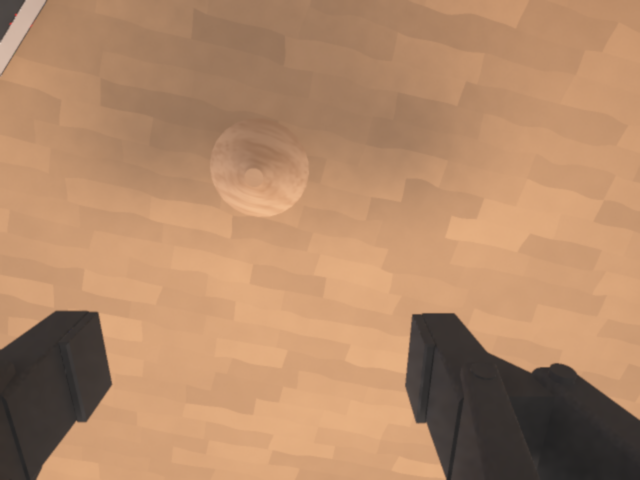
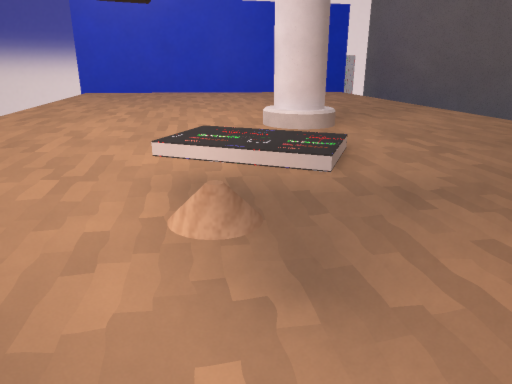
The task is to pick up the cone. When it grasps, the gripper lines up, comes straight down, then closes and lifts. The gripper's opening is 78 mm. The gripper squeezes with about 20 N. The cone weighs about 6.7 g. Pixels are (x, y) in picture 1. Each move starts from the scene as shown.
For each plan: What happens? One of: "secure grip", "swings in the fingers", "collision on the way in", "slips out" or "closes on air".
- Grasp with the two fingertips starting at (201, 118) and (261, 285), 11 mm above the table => slips out
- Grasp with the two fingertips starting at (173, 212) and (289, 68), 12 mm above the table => slips out
